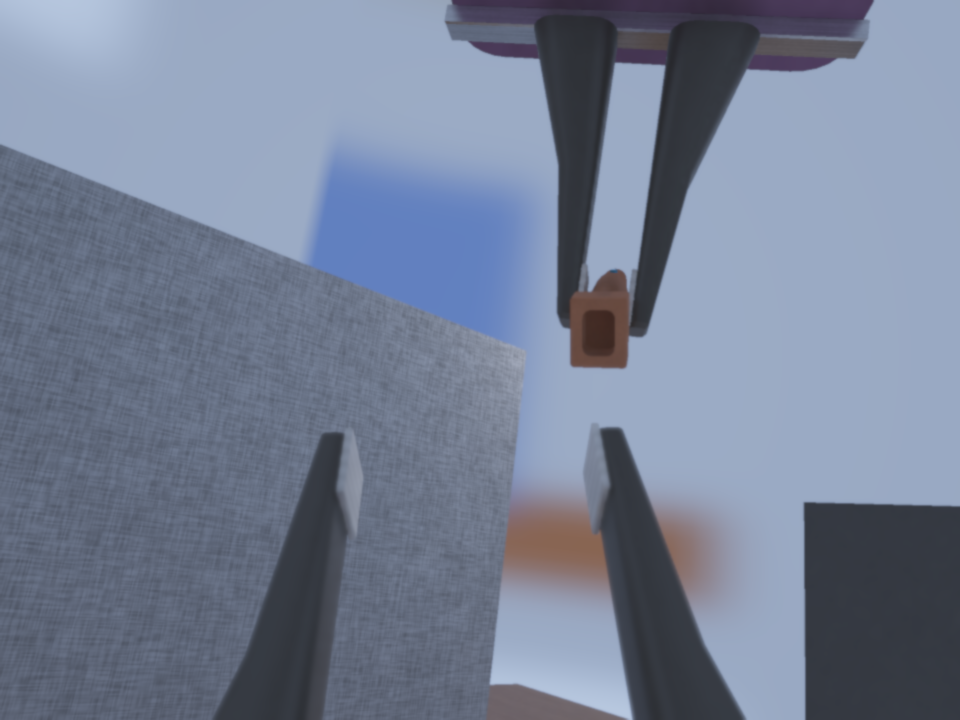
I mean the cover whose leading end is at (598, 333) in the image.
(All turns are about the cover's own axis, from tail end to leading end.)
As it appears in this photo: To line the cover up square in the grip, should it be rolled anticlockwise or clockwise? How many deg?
clockwise, 7°
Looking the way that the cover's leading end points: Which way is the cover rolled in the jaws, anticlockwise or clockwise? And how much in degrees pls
clockwise, 7°
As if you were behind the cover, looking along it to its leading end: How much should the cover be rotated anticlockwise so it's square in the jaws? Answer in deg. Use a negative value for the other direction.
7
